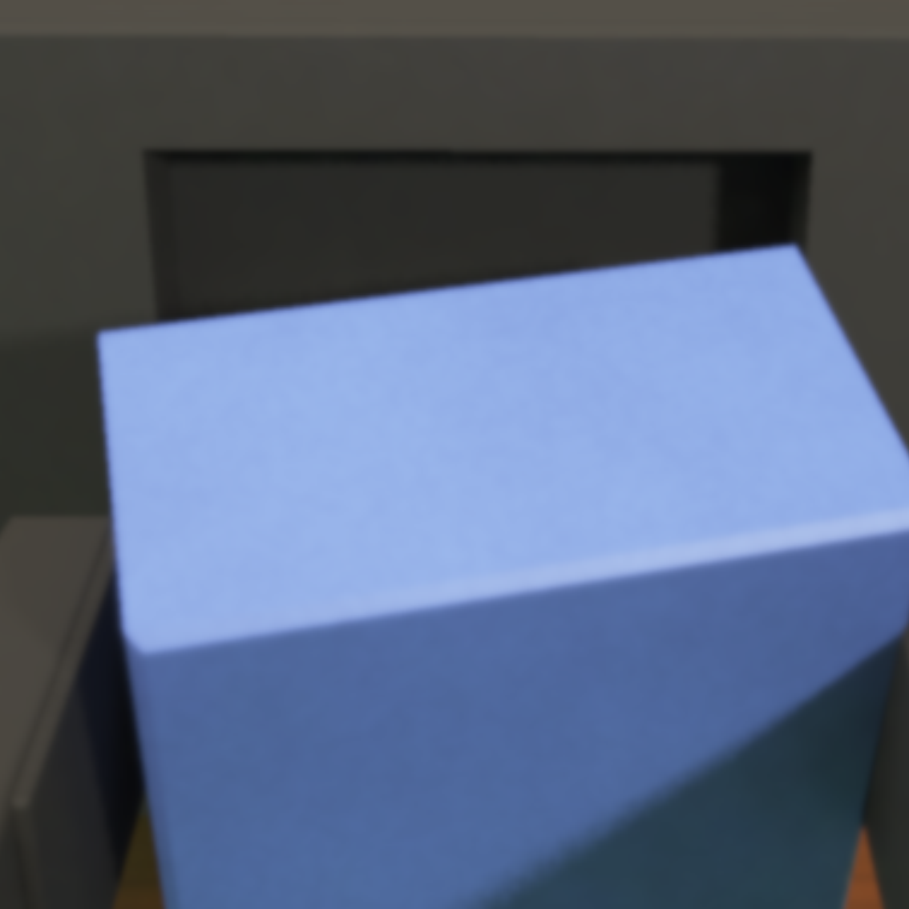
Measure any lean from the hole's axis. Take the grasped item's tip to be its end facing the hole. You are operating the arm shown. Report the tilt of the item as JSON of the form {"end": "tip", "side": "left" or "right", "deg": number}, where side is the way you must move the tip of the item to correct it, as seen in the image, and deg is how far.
{"end": "tip", "side": "right", "deg": 14}
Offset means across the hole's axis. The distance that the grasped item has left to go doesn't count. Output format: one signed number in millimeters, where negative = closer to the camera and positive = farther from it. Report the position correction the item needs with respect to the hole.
-0.9
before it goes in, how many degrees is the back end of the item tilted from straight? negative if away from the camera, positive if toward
-14°
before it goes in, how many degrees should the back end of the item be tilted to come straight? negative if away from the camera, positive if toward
+14°
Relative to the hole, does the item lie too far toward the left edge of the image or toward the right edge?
It lies too far toward the left edge.
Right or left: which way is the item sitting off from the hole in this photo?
left
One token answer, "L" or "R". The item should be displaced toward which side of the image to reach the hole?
R
